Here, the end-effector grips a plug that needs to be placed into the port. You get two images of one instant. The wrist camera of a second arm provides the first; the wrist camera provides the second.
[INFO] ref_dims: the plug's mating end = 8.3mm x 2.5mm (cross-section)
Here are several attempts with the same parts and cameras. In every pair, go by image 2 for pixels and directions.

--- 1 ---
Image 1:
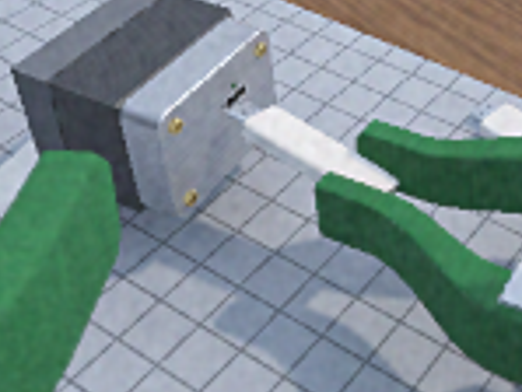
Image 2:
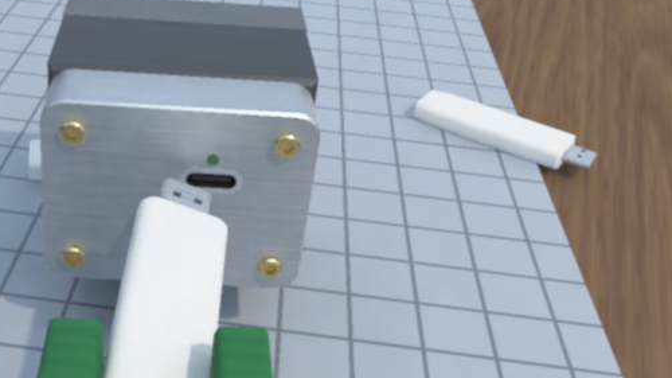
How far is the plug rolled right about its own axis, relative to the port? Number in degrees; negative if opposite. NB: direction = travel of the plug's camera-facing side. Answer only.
18

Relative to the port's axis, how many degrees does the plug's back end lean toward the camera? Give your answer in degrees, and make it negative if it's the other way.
-10

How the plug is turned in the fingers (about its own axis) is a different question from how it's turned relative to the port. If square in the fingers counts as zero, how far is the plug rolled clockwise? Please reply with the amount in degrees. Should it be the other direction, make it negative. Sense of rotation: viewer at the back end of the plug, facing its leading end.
17

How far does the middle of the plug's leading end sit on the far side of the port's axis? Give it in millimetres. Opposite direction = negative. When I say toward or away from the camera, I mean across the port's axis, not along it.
-0.7

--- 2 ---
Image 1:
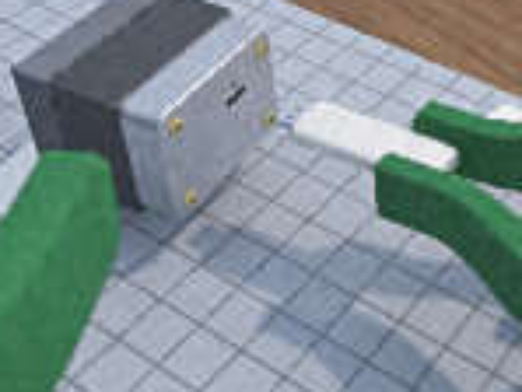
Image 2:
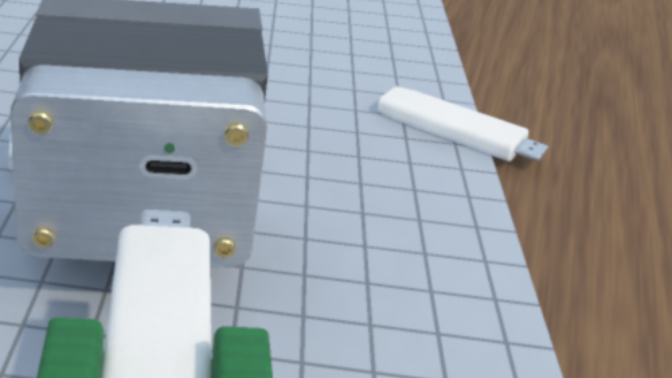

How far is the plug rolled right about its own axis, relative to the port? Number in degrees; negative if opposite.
0

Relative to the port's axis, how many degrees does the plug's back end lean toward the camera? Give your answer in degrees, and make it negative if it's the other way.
0

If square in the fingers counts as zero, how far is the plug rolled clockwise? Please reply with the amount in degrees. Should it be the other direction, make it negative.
0

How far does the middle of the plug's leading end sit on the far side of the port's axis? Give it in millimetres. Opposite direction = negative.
-0.1

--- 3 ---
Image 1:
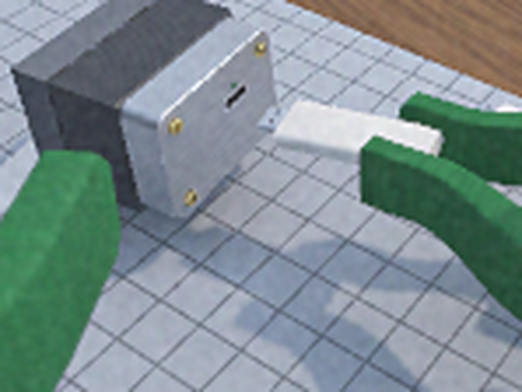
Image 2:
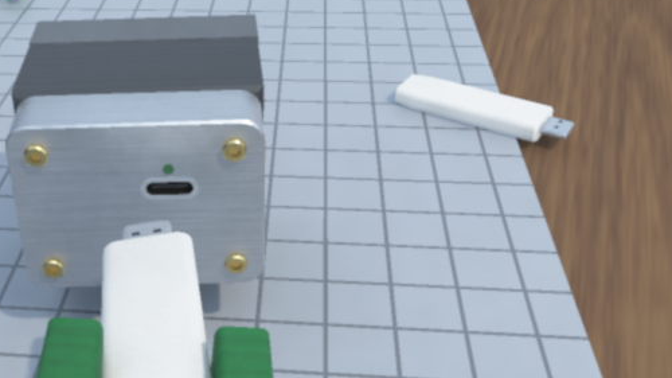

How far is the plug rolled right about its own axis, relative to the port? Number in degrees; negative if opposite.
-5

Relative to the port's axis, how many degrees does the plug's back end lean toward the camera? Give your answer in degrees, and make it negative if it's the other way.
5

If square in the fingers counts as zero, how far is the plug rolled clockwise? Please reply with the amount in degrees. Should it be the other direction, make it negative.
-11

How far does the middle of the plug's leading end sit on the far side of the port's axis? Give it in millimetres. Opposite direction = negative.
0.6
